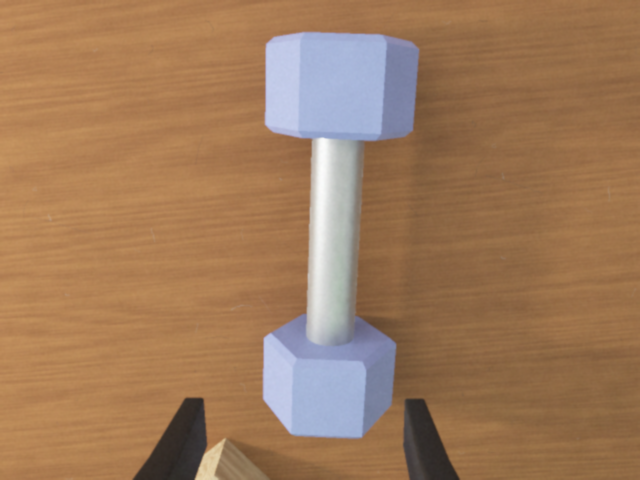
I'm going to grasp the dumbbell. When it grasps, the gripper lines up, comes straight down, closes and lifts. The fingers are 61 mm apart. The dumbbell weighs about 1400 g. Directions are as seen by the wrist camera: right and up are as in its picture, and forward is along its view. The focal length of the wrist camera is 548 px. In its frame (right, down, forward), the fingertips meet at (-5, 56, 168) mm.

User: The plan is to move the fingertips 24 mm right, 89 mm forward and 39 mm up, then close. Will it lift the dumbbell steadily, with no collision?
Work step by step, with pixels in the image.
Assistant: Open fingertips: (296, 276) and (426, 276)
Their height above the table: 39 mm
Way in: clear.
The fingers overlap it by 2 mm from their tips.
They meet a corner or a slope.
That's too steep for friction to hold.
Answer: No.

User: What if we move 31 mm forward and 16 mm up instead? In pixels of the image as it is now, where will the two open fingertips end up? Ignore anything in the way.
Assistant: (223, 349) and (390, 349)

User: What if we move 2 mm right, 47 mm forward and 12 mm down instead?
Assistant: (236, 413) and (391, 413)

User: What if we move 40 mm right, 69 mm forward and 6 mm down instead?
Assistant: (329, 384) and (470, 385)

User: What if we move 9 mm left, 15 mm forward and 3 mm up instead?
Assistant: (186, 398) and (368, 399)

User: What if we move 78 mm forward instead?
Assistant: (241, 365) and (377, 365)

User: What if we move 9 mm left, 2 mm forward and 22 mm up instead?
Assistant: (177, 351) and (372, 351)

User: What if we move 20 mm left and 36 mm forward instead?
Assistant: (171, 390) and (333, 391)

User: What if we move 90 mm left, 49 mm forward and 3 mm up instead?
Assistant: (5, 374) and (156, 374)
